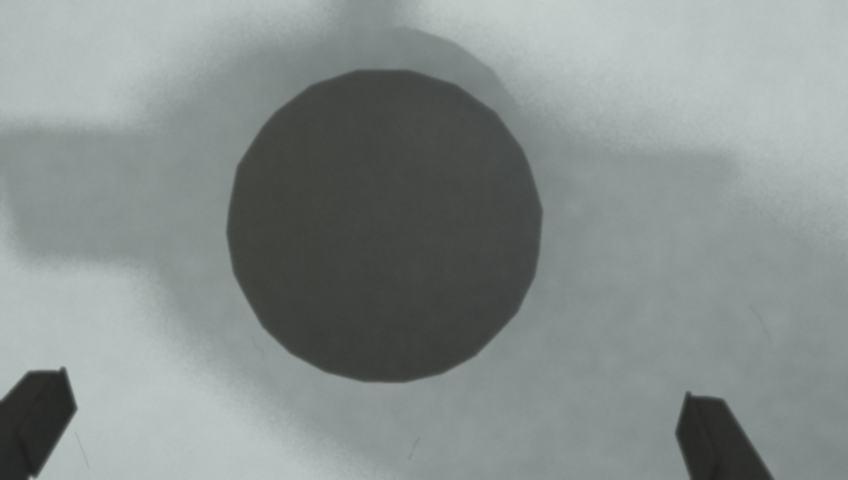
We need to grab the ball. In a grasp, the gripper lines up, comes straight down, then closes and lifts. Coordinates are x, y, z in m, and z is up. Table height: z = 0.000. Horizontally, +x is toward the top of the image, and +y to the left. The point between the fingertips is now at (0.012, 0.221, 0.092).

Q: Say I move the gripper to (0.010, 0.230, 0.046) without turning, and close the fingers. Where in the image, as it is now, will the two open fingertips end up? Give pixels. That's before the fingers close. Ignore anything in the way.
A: (121, 259) and (591, 276)

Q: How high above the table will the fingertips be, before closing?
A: 0.046 m

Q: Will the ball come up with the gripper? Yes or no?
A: Yes

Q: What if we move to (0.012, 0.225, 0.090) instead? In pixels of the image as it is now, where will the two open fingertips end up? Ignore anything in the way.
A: (59, 381) and (660, 405)

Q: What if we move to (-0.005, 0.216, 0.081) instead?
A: (141, 413) and (678, 435)

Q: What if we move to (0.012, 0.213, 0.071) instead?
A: (158, 318) and (697, 339)
